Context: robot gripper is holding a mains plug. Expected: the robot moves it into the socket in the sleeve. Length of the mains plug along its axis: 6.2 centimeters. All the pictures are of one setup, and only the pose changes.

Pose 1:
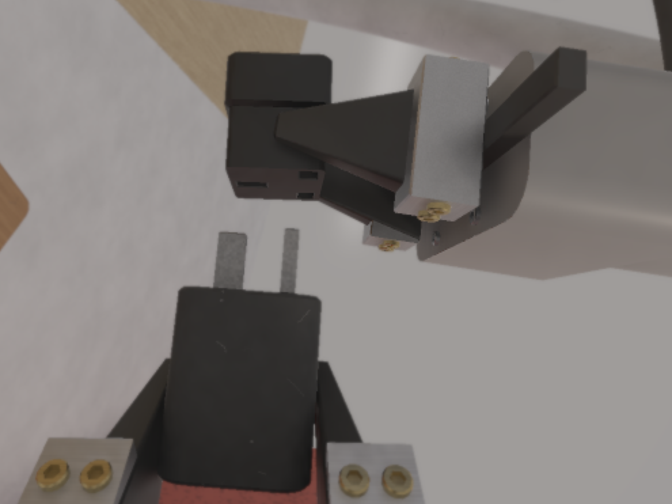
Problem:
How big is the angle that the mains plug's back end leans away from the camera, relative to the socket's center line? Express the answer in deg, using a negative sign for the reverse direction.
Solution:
1

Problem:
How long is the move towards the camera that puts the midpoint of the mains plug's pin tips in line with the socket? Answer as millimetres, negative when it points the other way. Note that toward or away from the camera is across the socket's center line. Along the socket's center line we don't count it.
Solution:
-6

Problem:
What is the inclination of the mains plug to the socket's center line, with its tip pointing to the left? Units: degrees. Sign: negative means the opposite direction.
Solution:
-2

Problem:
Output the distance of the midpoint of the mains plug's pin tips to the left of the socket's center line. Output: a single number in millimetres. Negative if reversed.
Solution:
4
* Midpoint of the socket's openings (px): (276, 185)
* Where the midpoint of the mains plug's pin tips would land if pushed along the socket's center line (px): (261, 179)
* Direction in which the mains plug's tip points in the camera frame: [0.08, -0.98, 0.21]

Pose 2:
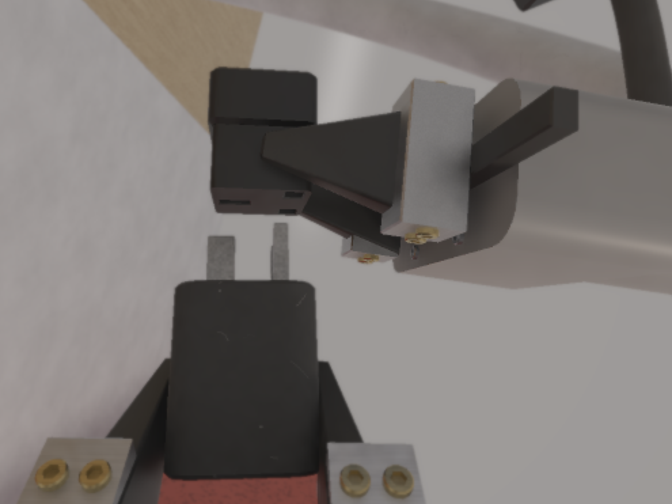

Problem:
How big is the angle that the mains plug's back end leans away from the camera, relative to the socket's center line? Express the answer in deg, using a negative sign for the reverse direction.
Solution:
-8

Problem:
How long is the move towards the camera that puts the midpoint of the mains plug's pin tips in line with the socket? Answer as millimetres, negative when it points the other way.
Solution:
0

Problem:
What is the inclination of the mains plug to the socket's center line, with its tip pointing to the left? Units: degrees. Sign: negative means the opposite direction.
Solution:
1

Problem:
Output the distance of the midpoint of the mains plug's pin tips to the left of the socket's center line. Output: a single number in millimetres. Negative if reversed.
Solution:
4
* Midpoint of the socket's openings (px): (259, 203)
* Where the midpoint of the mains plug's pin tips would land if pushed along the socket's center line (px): (247, 202)
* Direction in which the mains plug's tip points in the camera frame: [-0.02, -0.94, 0.33]

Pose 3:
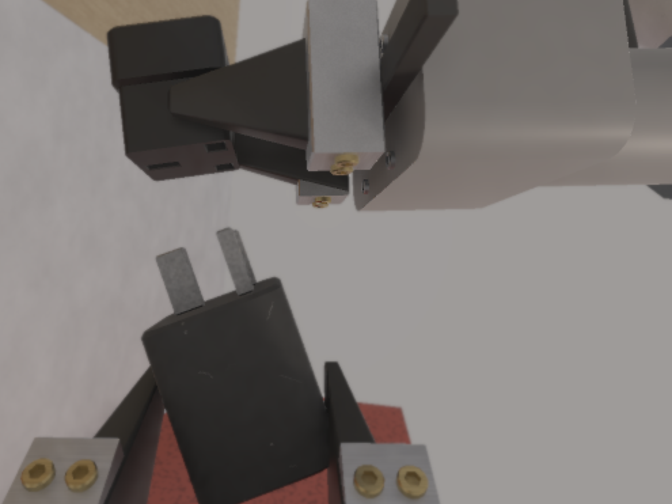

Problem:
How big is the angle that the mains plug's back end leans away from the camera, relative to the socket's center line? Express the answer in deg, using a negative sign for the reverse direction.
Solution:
3

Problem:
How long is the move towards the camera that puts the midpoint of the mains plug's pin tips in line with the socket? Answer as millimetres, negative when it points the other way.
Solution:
-5

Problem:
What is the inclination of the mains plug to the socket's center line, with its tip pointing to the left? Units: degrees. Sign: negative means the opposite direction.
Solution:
12

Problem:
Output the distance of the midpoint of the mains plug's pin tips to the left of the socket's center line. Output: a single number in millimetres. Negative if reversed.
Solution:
1
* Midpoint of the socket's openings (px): (188, 162)
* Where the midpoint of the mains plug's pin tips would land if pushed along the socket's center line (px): (185, 157)
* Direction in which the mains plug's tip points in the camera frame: [-0.34, -0.94, 0.03]

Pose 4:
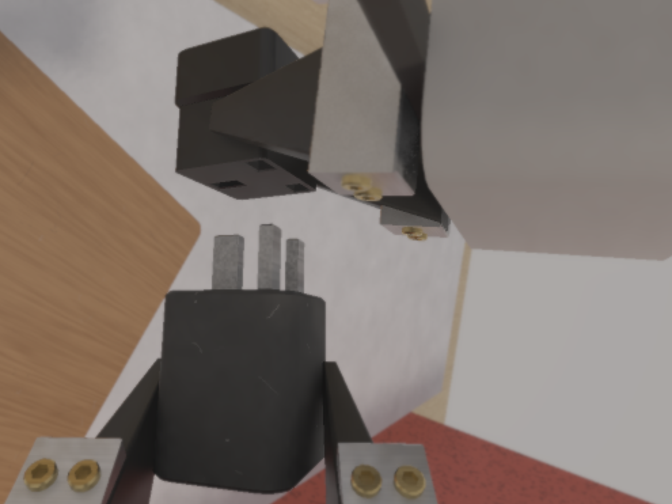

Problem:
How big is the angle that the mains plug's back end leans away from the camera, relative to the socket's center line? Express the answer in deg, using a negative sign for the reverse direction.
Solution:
0

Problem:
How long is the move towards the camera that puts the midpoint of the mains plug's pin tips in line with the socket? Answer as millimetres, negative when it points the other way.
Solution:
7

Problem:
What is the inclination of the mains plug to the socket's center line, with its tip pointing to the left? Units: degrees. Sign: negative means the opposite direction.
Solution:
0

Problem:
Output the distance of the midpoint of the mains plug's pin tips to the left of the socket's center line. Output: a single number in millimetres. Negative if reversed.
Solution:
-1
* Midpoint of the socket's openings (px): (249, 182)
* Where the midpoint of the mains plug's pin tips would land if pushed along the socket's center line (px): (254, 188)
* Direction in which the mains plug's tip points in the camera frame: [0.02, -0.98, 0.21]

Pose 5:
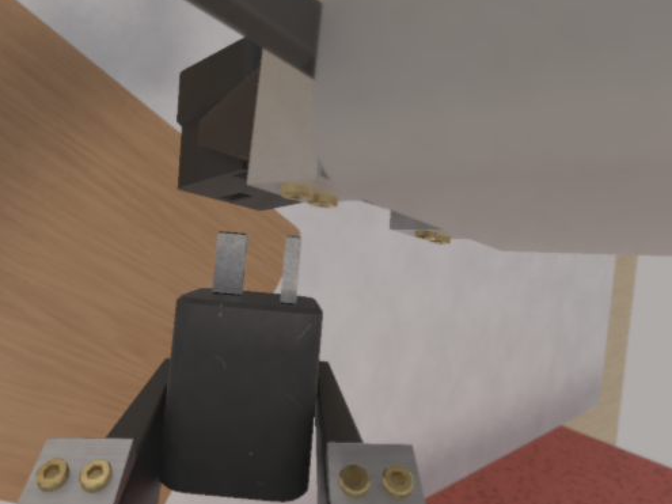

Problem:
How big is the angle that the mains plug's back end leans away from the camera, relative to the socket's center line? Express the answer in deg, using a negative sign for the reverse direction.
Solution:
8

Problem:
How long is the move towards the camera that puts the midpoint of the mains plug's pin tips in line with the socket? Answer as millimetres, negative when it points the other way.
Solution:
2

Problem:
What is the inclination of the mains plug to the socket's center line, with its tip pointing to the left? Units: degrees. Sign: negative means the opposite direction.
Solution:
-3

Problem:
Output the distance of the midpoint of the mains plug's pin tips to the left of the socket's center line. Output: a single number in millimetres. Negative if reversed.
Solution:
-2
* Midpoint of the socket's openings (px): (253, 193)
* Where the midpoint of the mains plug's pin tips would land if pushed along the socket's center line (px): (261, 195)
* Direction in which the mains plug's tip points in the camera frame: [0.09, -0.99, 0.07]

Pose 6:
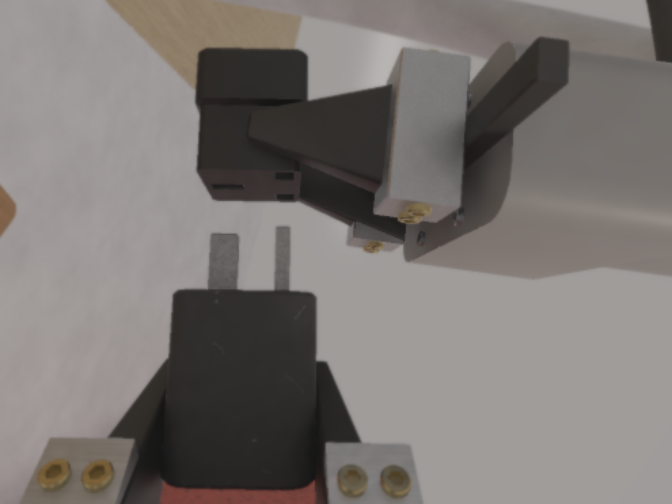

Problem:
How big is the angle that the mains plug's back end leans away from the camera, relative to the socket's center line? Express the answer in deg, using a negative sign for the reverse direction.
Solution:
0

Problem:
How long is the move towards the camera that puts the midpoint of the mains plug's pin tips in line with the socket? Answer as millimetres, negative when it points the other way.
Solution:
0

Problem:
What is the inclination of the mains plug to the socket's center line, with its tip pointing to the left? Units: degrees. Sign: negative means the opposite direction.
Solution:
0

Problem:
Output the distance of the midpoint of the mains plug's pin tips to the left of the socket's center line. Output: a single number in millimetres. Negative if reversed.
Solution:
0
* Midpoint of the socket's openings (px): (252, 187)
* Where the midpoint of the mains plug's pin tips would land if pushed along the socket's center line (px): (252, 187)
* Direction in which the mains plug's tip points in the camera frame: [0.02, -0.98, 0.21]

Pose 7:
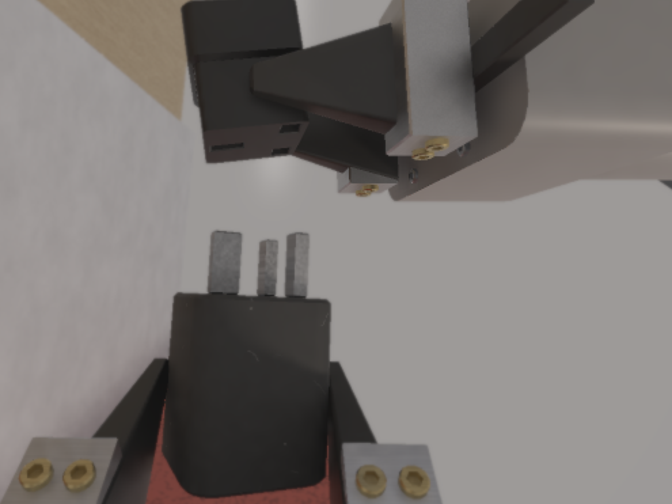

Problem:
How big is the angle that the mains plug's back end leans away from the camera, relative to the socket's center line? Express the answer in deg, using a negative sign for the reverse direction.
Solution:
-1

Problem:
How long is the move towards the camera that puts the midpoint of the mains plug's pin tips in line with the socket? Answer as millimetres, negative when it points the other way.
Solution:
2

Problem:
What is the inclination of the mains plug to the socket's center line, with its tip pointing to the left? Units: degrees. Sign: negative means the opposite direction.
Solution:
-11

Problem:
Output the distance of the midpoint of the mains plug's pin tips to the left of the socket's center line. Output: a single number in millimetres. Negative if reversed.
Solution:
4
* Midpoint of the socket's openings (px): (253, 144)
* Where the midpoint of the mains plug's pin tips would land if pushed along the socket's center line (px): (240, 147)
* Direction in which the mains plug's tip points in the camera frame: [0.04, -0.99, 0.15]
